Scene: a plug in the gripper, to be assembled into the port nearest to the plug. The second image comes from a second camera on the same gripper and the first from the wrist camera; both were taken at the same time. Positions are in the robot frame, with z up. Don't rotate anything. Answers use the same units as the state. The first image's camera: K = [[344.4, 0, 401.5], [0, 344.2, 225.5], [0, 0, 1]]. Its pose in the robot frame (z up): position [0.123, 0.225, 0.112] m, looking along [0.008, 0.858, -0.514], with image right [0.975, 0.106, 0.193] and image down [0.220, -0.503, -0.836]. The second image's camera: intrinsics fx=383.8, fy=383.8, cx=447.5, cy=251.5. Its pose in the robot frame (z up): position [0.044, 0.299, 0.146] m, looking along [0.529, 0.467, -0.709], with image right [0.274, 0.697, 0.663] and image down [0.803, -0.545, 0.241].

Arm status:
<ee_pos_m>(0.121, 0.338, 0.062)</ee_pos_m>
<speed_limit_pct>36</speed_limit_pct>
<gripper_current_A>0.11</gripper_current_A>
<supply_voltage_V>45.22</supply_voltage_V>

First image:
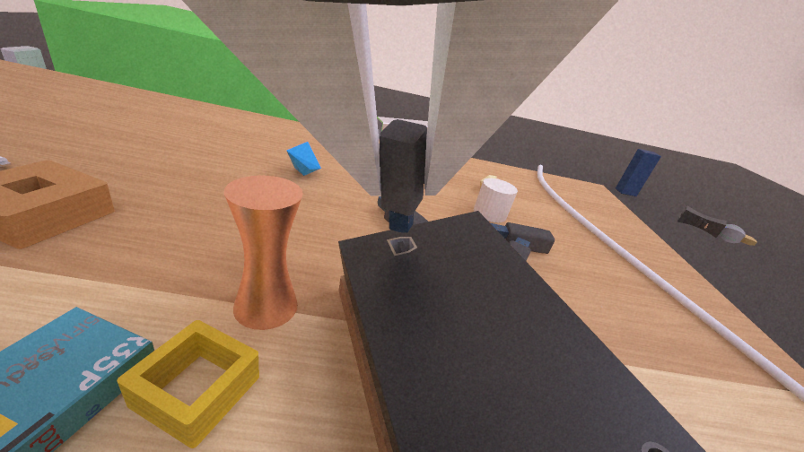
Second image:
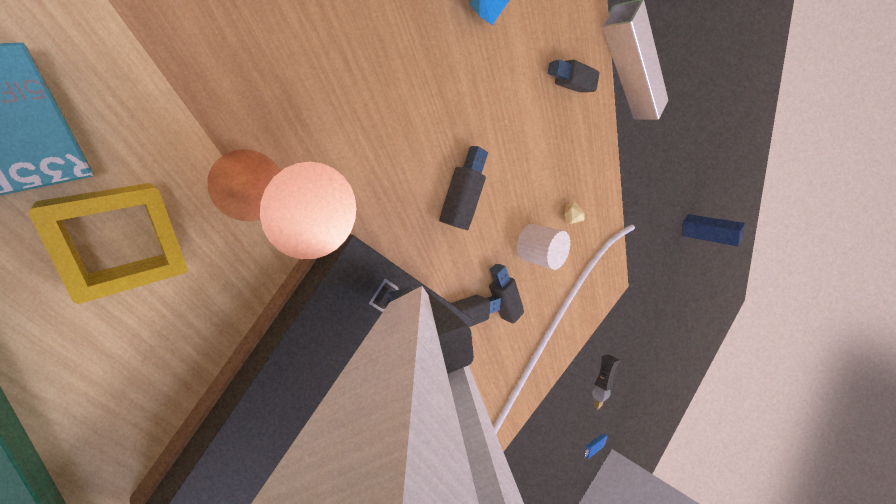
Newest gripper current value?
0.11 A

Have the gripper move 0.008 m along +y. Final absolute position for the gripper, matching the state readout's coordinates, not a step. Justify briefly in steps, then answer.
Now at (0.121, 0.338, 0.062)
Move by (0.000, 0.008, 0.000)
x: 0.121 + 0.000 = 0.121
y: 0.338 + 0.008 = 0.346
z: 0.062 + 0.000 = 0.062
=> (0.121, 0.346, 0.062)
